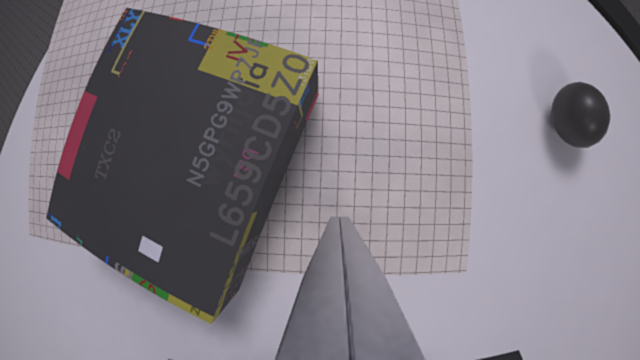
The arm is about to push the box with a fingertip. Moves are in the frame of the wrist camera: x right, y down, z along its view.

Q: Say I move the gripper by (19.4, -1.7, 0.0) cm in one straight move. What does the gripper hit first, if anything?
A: Nothing
